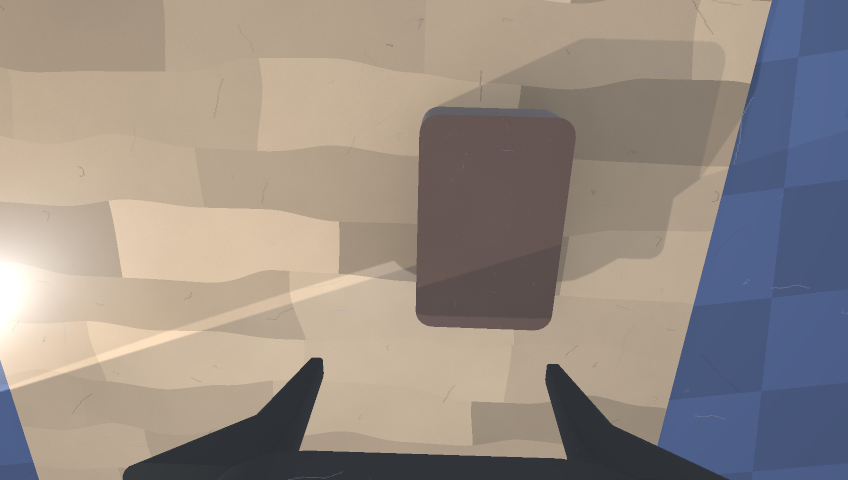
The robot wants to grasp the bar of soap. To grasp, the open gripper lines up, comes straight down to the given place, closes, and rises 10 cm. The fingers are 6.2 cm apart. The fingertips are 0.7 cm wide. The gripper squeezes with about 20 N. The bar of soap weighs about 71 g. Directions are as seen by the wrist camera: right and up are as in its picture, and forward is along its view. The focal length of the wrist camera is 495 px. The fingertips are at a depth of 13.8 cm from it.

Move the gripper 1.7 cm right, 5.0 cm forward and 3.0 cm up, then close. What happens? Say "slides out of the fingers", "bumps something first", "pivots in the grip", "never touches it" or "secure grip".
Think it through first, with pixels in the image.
Open fingertips: (395, 253) and (559, 256)
Their height above the table: 1.1 cm
Way in: clear.
The fingers overlap it by 1.2 cm from their tips.
Width at the pads: 5.0 cm
Once gripped, the pads press on it head-on.
Weight: about 71 g
Center of mass: (487, 220), 1.4 cm horizontally from the middle of where it's gripped
The pads can hold that.
Answer: secure grip

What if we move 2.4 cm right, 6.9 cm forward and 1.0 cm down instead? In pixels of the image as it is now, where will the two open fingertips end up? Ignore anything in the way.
(412, 349) and (561, 353)

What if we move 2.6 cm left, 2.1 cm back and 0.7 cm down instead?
(196, 420) and (457, 428)
